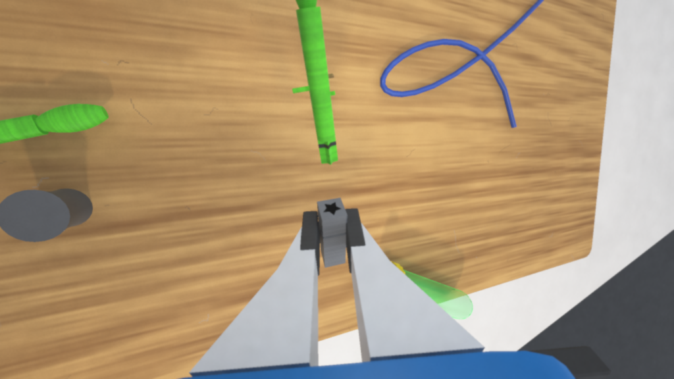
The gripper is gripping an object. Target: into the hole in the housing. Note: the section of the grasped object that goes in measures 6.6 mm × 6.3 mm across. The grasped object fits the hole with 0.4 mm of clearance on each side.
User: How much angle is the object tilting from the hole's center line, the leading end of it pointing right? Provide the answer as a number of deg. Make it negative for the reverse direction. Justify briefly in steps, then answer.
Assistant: Leading end at [329, 160]
30 mm back along its center line: [317, 77]
If it were straight, that would be at [327, 79]
The difference has a component of 10.0 px left
At about 3.24 px/mm, that's 10.0 / 3.24 = 3.1 mm
Its rear end leans asin(3.1 / 30) = 6° that way, so its leading end points right
Final answer: 6
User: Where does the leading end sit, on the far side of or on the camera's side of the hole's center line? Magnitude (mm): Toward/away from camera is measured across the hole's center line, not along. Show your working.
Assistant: Leading end at [329, 160], hole at [331, 208]
Gap along the axis ≈ 22.6 mm
Pushed straight in, it lands at [330, 202]
Its miss has a component of 5.5 px away from the camera
Scale that way ≈ 1.59 px/mm
Offset = 5.5 / 1.59 = 3.5 mm
Final answer: far side, 3.5 mm
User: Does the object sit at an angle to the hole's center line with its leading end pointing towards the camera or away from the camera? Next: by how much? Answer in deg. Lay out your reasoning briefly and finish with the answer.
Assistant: If it were straight, the object would be seen about 56° from end-on
It's seen about 60° from end-on
Its rear end leans 60 - 56 = 4° away from the camera, so its leading end points towards the camera
Final answer: towards, 4 degrees
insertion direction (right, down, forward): [0.00, 0.75, 0.66]
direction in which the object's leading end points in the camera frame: [0.10, 0.80, 0.60]
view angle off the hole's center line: 44 degrees
